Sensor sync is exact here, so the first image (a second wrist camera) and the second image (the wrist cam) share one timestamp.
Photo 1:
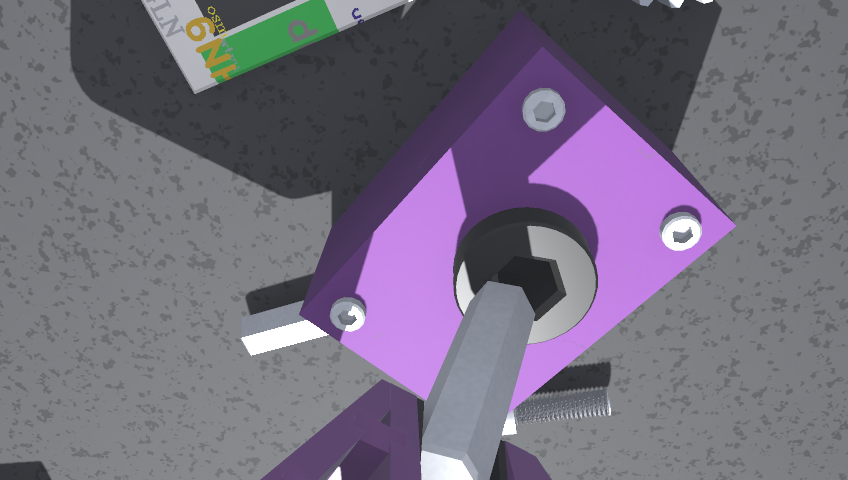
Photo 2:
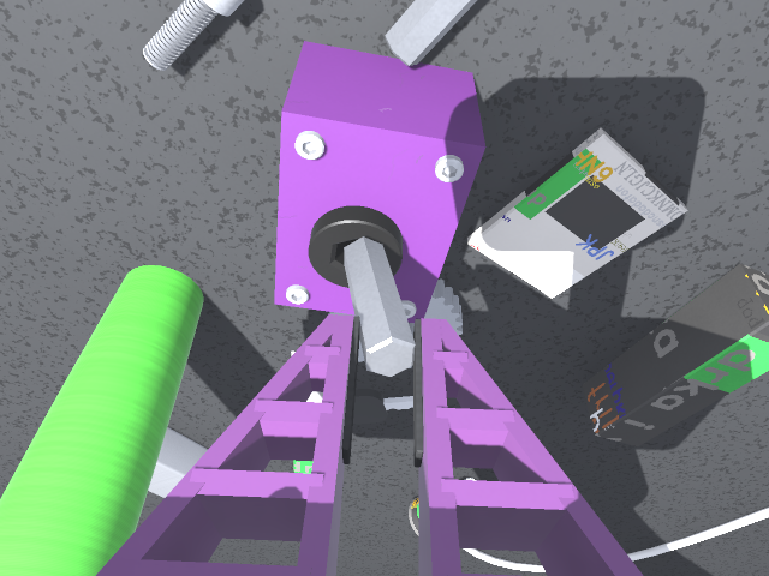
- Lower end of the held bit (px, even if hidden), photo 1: x=503, y=305
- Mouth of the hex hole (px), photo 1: x=525, y=287
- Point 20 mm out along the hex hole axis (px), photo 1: x=542, y=382
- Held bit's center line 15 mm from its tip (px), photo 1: x=477, y=375
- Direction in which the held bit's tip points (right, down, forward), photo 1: [0.30, -0.47, 0.83]
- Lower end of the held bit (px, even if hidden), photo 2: x=363, y=254
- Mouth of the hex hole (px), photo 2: x=355, y=257
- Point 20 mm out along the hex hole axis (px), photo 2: x=347, y=331
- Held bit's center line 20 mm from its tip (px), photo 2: x=379, y=316
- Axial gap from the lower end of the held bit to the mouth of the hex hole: 2 mm
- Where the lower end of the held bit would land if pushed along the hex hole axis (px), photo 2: x=363, y=247
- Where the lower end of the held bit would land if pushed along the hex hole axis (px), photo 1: x=502, y=297
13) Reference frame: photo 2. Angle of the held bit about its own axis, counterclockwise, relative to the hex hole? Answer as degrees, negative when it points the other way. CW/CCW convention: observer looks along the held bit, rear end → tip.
8
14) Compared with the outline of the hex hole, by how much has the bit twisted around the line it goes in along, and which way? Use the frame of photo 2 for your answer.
Anticlockwise, 8°.
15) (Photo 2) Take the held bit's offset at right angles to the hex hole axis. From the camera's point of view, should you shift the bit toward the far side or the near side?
The far side
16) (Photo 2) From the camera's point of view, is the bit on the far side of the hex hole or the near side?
The near side
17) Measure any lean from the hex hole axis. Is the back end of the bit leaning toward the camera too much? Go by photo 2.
Yes
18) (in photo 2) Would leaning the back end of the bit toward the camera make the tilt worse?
Yes
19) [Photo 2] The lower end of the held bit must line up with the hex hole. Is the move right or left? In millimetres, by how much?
Left, 2 mm
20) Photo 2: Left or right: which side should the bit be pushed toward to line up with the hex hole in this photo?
left
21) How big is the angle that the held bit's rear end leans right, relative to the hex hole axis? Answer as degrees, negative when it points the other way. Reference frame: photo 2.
11
